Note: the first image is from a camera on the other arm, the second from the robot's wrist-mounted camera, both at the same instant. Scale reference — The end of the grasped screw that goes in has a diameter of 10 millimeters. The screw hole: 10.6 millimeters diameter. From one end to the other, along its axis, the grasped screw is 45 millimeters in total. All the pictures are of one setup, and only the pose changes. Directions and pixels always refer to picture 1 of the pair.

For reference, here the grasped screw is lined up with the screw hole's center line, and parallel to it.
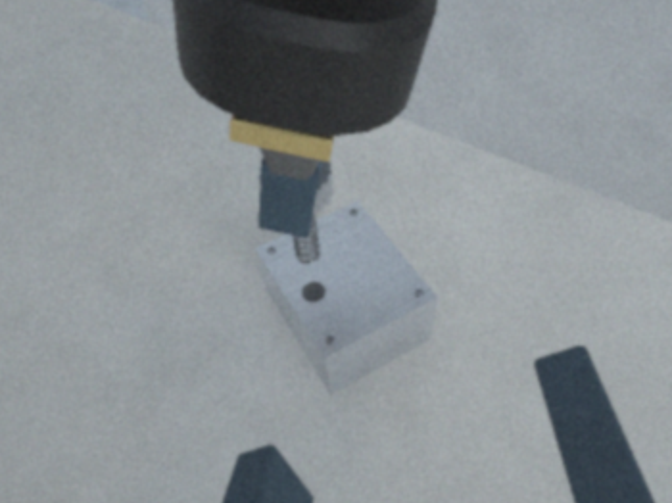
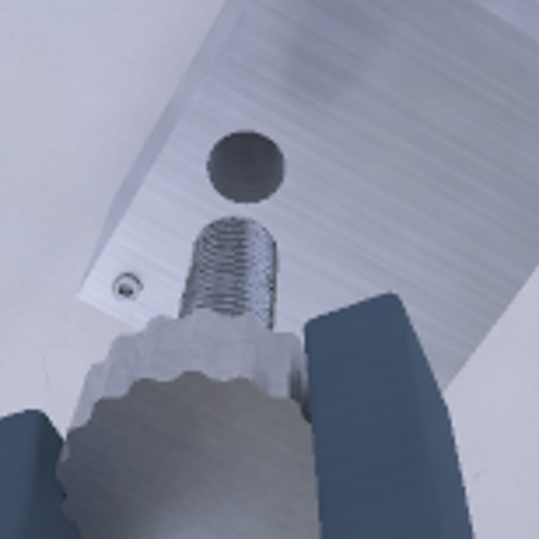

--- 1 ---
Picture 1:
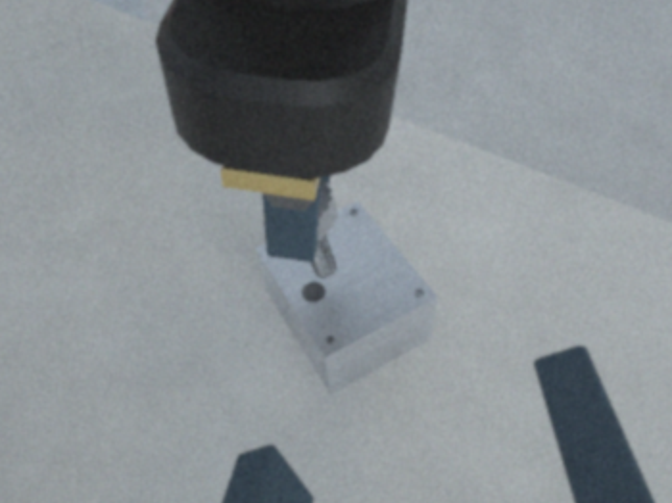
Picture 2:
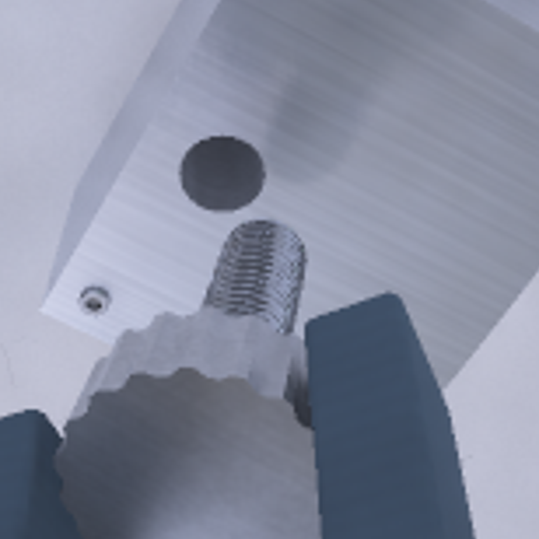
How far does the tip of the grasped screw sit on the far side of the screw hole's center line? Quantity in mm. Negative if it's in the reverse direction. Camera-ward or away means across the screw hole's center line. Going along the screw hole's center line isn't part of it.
2

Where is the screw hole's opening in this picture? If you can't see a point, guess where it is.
(313, 291)

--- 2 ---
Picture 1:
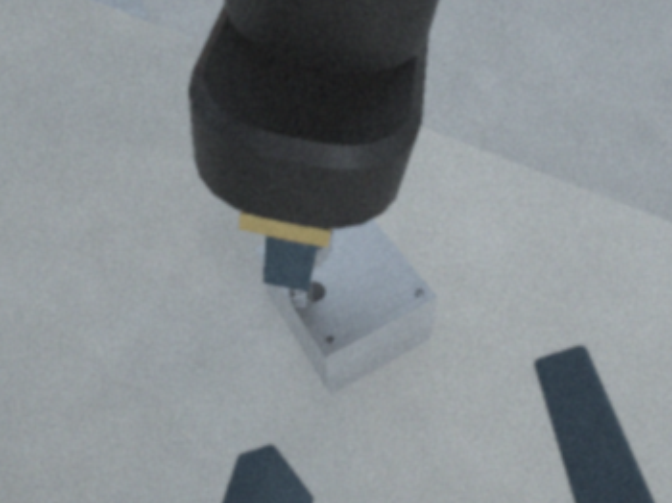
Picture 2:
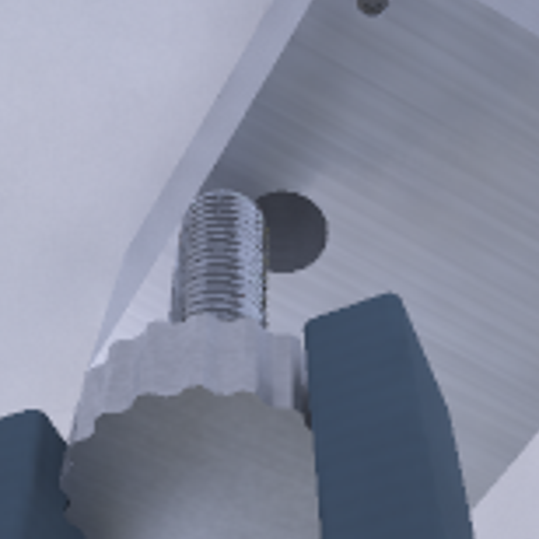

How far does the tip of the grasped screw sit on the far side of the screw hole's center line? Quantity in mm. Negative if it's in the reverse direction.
-4

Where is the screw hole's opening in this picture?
(313, 291)

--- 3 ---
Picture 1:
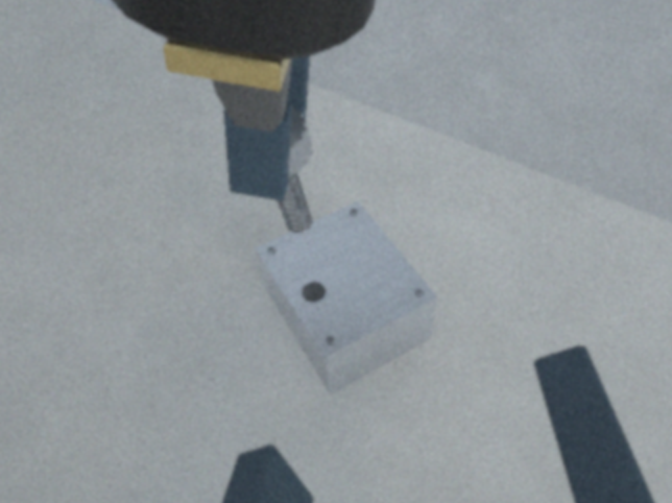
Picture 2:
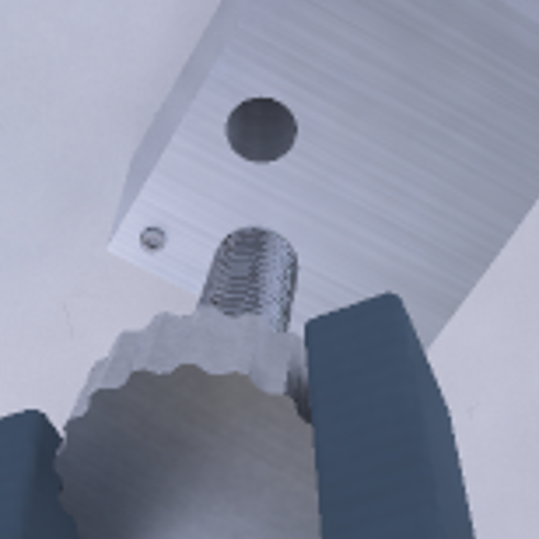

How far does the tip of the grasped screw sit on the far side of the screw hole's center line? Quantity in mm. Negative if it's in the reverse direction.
1

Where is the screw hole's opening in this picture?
(313, 291)

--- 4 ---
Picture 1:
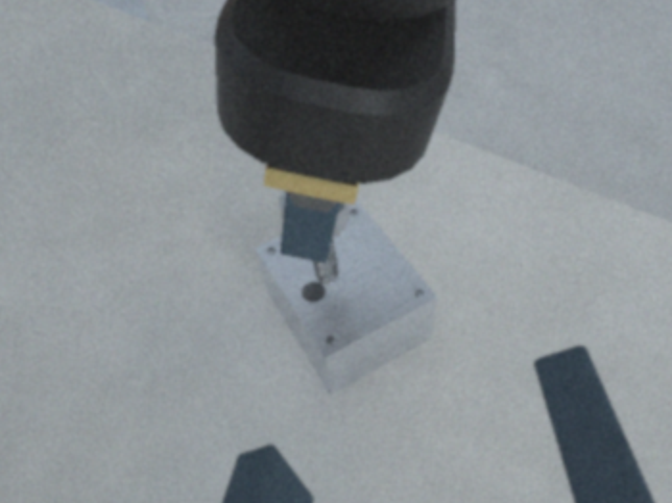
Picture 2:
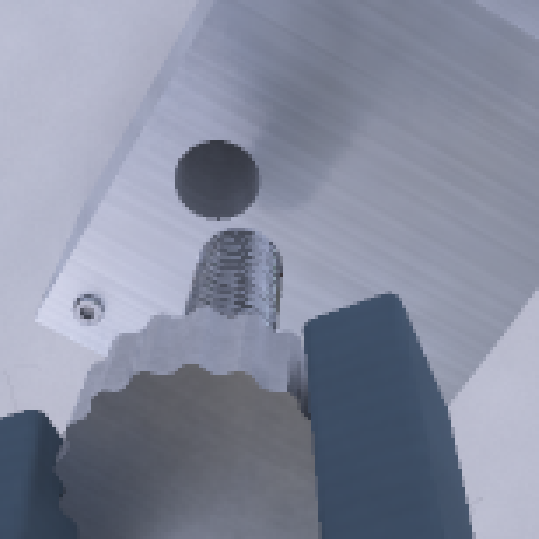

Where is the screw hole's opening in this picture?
(313, 291)

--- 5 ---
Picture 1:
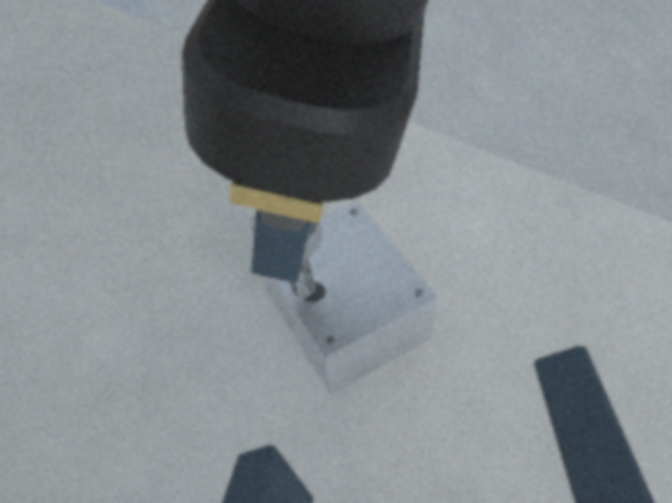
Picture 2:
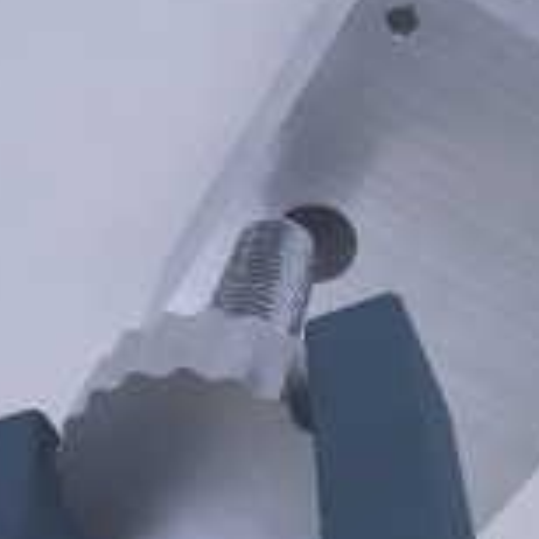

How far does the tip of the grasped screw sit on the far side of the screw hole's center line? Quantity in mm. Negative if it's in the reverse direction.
-2

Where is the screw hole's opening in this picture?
(313, 291)
